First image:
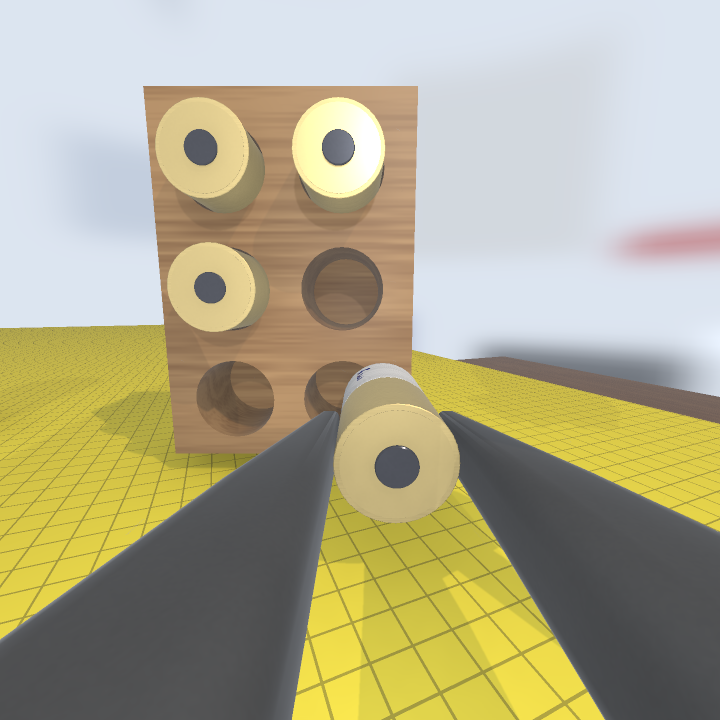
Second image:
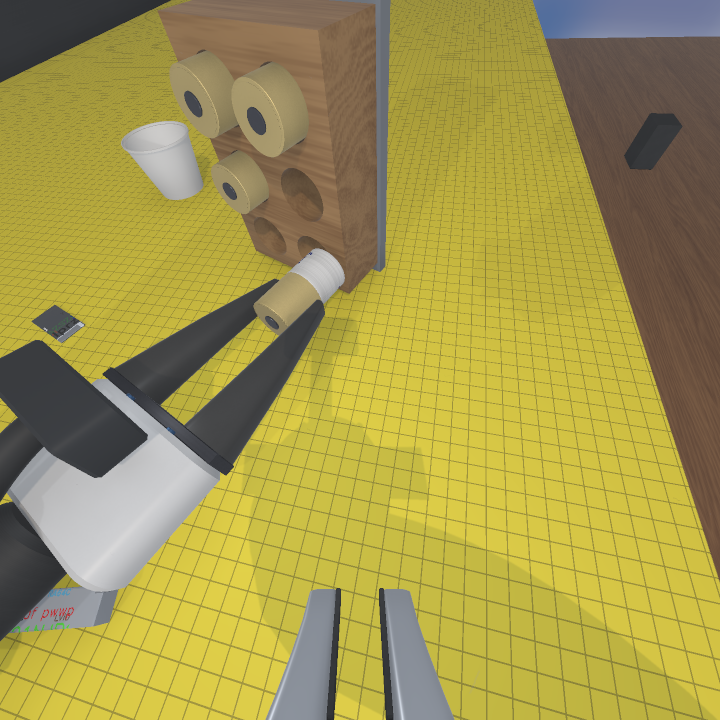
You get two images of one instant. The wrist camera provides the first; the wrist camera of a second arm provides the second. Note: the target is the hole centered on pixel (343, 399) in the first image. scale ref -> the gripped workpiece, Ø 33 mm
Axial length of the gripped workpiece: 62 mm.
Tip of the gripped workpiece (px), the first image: (382, 400)
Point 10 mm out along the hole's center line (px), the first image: (341, 405)
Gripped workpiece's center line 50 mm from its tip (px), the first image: (392, 448)
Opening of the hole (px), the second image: (315, 256)
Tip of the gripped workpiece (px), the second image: (327, 267)
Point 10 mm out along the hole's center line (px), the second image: (307, 263)
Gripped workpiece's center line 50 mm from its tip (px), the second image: (283, 311)
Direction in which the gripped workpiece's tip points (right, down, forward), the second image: [0.56, -0.72, 0.41]
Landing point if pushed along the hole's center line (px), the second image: (332, 262)
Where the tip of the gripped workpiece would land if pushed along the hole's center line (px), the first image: (381, 396)
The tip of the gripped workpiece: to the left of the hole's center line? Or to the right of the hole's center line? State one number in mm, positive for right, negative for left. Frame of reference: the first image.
17.1
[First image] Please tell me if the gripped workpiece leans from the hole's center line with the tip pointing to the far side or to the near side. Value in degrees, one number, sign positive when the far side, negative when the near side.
0
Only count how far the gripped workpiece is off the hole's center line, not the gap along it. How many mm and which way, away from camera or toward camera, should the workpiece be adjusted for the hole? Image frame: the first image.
0.7 mm away from the camera.
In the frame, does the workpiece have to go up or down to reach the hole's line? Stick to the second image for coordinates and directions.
It has to go up in the frame.
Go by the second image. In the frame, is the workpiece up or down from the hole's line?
It's down from the line in the frame.
